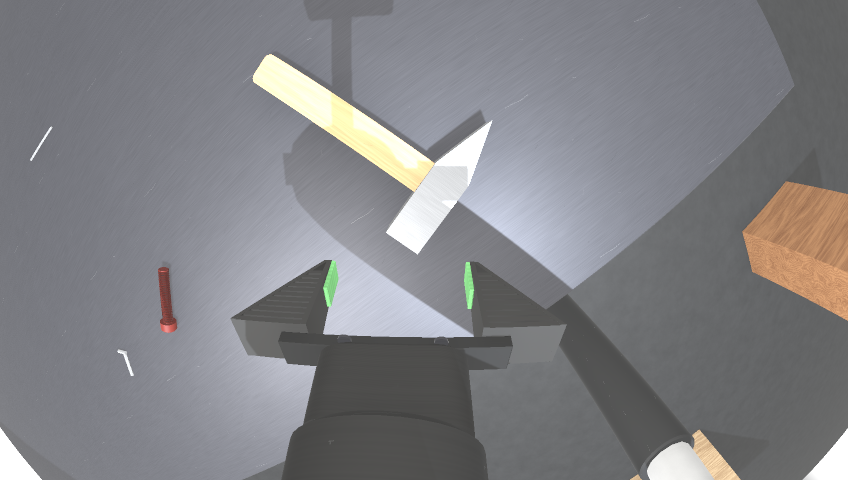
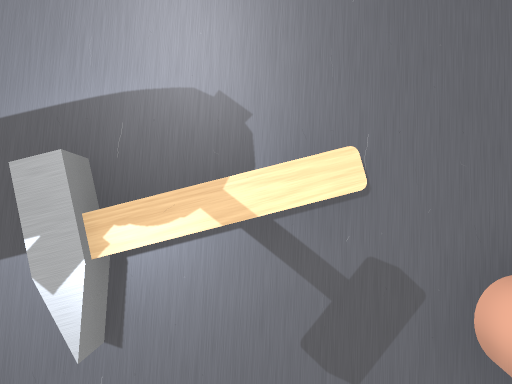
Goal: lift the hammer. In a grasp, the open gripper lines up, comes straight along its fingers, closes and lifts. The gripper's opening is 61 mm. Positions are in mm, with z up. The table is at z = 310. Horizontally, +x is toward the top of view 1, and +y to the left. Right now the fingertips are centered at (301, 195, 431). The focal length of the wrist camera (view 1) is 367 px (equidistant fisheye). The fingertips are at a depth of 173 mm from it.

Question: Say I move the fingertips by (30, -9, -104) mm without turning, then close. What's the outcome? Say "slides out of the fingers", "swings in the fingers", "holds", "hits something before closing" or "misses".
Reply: hits something before closing
